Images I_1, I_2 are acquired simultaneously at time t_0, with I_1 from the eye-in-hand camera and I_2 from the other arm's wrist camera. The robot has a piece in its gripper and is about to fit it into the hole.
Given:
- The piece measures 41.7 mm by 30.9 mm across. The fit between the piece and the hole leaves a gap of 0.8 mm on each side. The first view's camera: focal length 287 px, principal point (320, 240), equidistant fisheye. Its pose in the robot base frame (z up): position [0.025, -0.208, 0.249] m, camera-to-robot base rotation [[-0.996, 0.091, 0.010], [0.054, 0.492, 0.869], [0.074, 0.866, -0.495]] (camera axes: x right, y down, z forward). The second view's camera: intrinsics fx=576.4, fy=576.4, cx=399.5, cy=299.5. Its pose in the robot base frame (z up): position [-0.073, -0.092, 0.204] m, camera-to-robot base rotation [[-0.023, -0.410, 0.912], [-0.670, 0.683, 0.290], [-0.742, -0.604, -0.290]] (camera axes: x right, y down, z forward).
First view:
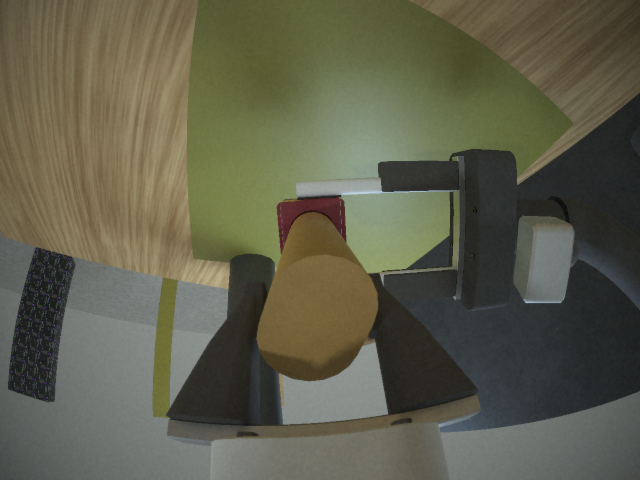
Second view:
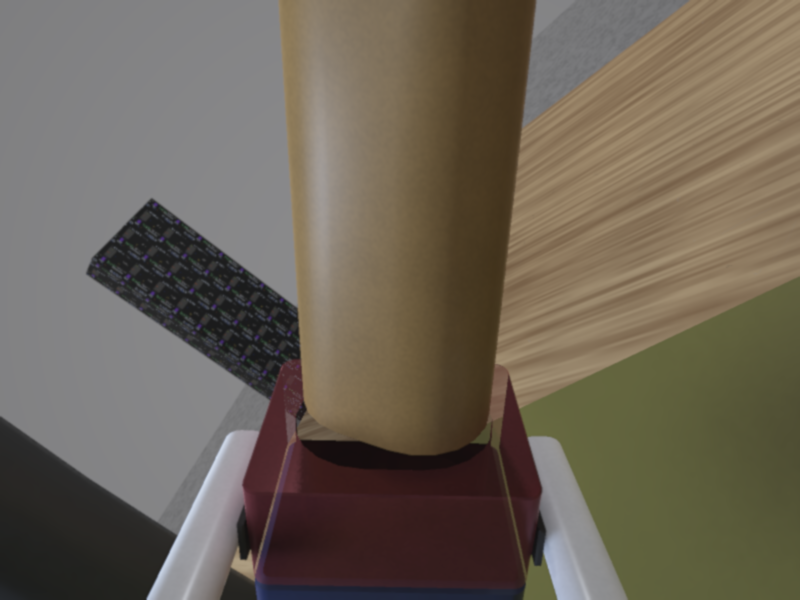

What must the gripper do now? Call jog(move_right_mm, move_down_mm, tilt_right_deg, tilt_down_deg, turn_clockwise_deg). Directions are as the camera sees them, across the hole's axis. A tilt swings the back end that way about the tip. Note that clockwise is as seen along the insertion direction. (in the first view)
jog(2.4, 0.1, 0, 0, -25)
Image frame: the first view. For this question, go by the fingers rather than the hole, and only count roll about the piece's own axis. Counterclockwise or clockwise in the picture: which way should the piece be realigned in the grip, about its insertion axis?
counterclockwise
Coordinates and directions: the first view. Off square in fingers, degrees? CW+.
+25°
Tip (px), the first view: (309, 242)
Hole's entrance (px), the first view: (313, 241)
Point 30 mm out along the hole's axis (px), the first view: (314, 251)
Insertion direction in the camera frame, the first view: [-0.05, -0.19, 0.98]
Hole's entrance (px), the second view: (394, 417)
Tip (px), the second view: (395, 399)
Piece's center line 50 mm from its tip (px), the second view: (400, 176)
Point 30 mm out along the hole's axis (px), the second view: (396, 295)
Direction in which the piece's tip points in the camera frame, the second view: [-0.02, 0.89, 0.45]
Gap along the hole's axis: 3 mm
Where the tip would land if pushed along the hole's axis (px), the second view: (395, 410)
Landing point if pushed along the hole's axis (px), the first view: (309, 241)
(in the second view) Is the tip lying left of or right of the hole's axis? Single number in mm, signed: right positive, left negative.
0
